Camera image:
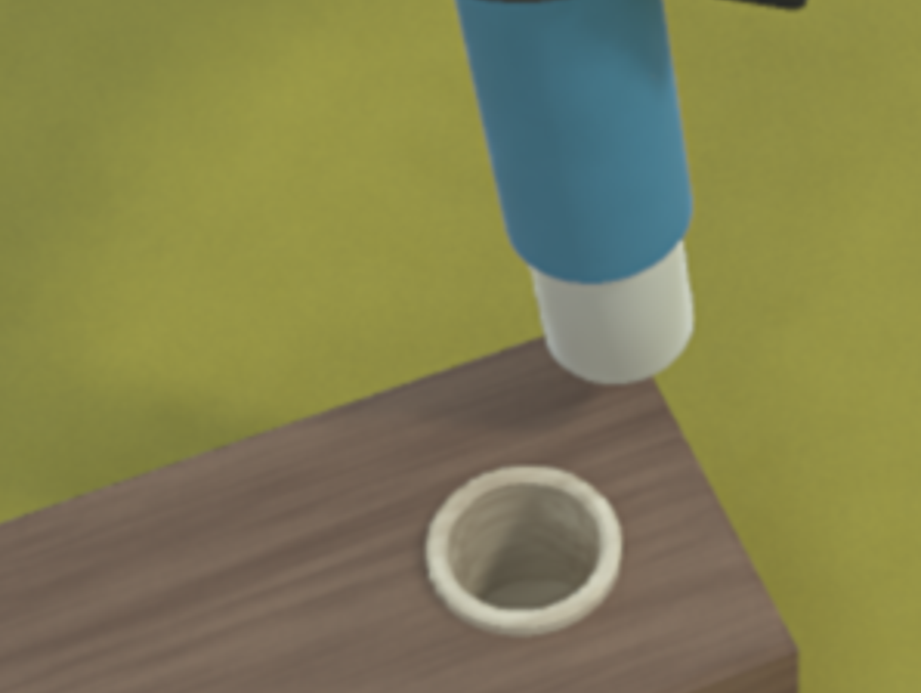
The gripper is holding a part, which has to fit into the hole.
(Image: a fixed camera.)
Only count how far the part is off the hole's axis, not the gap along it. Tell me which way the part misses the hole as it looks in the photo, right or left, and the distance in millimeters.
Right, 11 millimeters
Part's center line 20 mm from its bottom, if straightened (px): (610, 187)
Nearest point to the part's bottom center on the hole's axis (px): (517, 492)
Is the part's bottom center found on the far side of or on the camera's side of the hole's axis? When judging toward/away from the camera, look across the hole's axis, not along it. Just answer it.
Far side
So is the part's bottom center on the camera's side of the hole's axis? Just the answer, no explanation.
No
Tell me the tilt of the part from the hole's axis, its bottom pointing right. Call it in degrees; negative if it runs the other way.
+4
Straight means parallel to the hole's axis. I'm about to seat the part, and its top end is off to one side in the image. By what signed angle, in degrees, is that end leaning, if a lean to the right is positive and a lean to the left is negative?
-4°
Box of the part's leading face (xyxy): [549, 272, 690, 383]
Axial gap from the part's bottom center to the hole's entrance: 8 mm
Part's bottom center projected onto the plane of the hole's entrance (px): (623, 379)
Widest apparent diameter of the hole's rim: 156 px
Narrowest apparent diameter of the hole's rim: 127 px
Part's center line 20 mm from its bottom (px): (594, 188)
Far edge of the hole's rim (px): (518, 479)
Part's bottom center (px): (619, 327)
